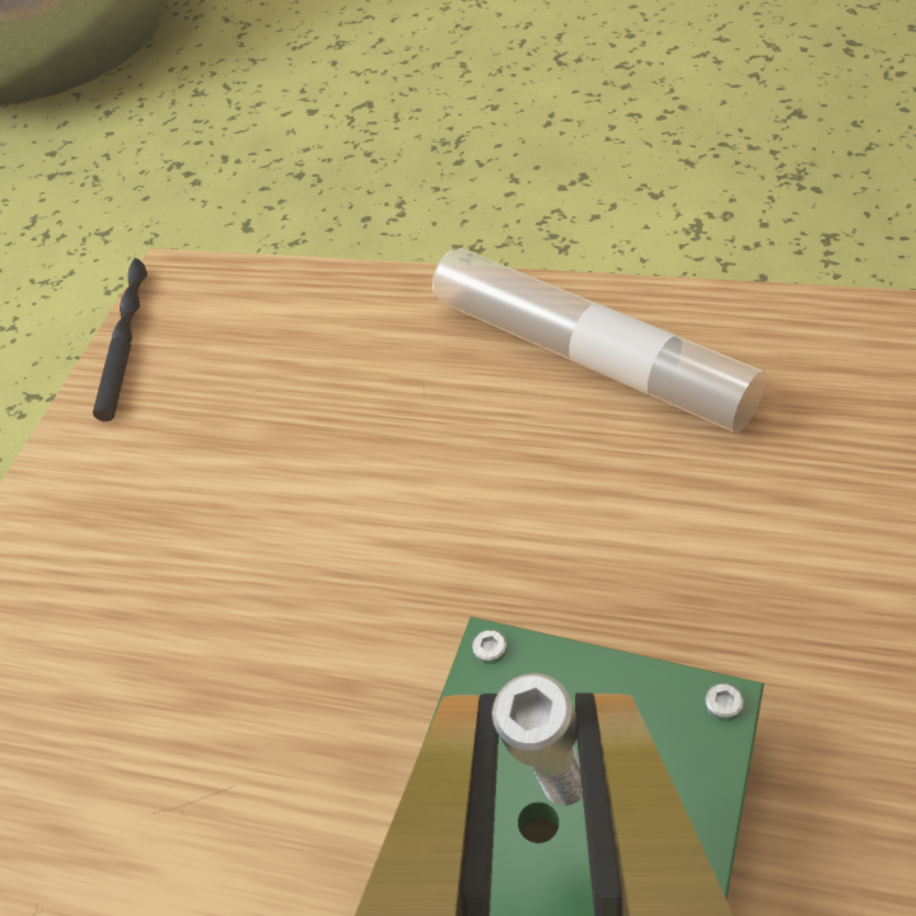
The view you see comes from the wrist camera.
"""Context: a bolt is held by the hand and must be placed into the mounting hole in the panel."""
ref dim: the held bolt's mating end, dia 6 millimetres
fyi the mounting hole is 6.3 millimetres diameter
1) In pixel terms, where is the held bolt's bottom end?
(565, 784)
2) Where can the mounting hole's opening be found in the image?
(538, 822)
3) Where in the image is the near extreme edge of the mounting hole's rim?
(541, 843)
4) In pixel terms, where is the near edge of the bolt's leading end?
(569, 806)
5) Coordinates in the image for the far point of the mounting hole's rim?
(535, 802)
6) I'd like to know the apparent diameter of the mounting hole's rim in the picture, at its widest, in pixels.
42
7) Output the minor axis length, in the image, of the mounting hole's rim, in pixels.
41
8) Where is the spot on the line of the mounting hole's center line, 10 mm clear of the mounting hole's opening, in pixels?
(533, 796)
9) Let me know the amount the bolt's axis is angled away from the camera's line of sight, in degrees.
20
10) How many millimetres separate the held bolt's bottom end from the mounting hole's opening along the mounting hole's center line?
19.4 mm
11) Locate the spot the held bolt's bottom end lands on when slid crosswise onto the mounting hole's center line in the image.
(528, 769)
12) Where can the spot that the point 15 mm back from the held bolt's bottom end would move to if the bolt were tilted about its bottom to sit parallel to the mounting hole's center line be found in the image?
(558, 736)
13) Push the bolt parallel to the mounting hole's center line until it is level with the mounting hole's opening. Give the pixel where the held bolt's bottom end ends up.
(572, 836)
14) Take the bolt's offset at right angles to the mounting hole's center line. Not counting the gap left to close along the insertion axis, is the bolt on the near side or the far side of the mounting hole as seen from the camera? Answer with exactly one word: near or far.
near
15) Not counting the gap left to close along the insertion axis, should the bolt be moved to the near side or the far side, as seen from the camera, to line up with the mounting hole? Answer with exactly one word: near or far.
far
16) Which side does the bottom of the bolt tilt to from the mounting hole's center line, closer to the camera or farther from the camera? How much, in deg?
3 deg farther
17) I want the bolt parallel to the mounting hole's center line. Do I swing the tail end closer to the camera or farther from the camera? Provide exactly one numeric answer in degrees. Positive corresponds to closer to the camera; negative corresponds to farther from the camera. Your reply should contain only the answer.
-3
